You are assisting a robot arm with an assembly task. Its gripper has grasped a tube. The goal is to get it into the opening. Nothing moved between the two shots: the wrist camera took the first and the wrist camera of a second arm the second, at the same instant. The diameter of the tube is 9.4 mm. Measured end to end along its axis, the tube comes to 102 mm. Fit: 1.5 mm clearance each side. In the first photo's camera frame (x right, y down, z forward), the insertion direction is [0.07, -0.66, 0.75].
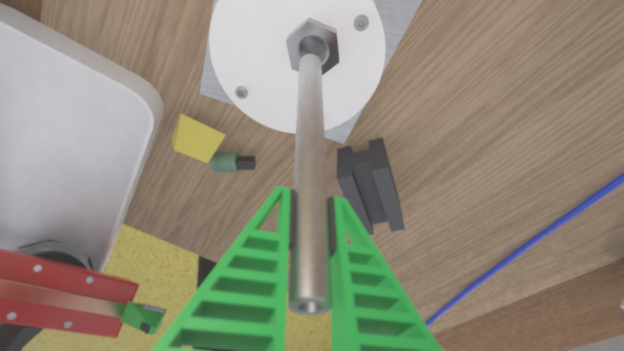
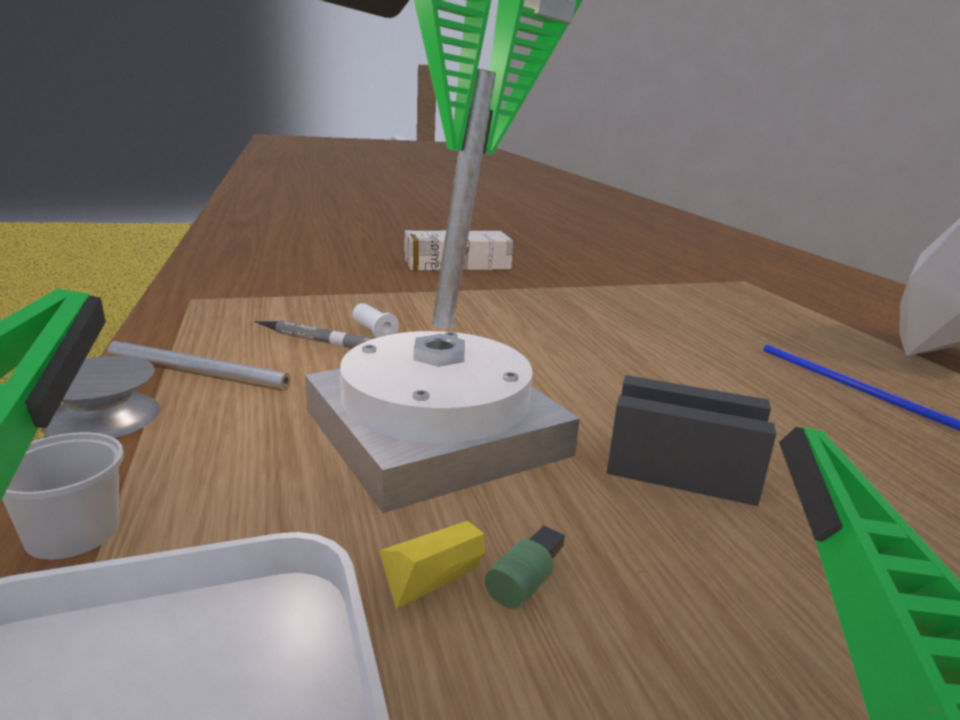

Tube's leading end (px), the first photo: [310, 64]
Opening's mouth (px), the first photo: [313, 51]
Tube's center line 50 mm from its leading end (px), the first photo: [310, 142]
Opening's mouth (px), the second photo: [439, 343]
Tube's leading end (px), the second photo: [442, 324]
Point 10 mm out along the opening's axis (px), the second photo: [440, 322]
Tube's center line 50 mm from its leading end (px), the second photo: [461, 209]
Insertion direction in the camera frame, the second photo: [-0.06, 0.93, 0.37]
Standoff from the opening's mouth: 10 mm
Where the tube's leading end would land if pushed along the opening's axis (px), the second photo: [441, 345]
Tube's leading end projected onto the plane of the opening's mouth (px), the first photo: [311, 55]
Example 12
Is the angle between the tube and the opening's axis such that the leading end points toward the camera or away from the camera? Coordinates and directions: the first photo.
Toward
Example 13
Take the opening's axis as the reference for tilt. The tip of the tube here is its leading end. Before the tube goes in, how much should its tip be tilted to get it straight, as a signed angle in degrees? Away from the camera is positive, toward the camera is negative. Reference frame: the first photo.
+5°
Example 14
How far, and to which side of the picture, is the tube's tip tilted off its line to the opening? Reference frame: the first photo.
5° to the left
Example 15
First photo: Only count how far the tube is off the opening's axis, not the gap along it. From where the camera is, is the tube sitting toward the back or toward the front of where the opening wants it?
back
